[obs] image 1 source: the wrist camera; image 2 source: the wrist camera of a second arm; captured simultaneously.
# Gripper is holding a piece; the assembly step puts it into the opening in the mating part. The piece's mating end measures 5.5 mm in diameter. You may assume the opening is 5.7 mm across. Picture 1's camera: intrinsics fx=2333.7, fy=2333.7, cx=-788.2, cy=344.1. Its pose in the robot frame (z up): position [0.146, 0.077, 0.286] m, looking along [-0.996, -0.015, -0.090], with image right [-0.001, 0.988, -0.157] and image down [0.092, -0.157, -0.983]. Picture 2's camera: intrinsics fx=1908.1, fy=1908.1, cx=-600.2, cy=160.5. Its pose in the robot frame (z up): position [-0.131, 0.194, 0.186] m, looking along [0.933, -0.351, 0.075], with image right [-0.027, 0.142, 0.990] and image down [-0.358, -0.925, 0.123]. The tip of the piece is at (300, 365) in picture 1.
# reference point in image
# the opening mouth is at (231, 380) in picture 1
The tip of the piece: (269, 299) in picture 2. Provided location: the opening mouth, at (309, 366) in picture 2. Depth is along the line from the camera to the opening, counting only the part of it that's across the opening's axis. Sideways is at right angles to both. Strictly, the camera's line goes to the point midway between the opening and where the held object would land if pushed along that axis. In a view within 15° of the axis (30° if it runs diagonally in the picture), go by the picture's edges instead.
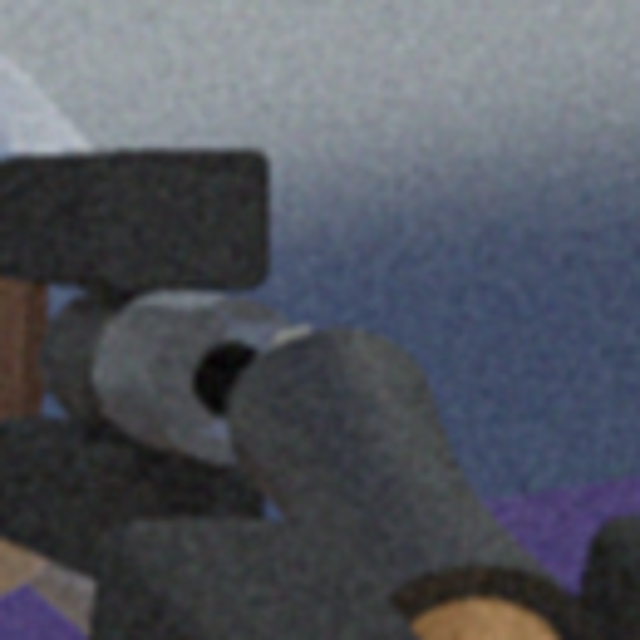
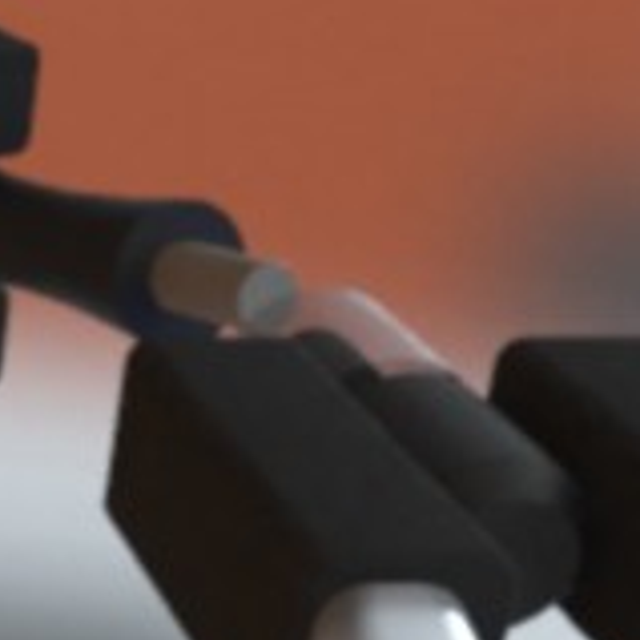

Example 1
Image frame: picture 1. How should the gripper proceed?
Tilt the piece's back end 18° toward the top of the picture and 11° away from the viewer, pivoting on its tip. Move the piece 2 mm toward the bottom of the picture. Then push it straight in.
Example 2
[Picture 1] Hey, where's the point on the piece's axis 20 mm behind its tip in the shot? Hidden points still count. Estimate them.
(367, 484)
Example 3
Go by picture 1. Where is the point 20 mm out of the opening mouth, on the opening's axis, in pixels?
(369, 406)
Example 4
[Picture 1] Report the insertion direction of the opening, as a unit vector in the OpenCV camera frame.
[0.00, -0.07, 1.00]
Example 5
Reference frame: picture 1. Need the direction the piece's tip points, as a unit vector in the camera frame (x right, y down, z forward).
[0.23, -0.34, 0.91]
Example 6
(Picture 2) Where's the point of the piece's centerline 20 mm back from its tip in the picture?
(95, 253)
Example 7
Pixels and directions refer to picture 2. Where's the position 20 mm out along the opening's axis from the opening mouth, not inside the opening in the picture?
(193, 247)
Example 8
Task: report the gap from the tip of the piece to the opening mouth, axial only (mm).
11
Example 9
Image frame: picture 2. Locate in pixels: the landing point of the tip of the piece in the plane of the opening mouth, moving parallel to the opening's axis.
(337, 366)
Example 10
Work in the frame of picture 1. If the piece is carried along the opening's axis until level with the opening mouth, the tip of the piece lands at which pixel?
(231, 354)
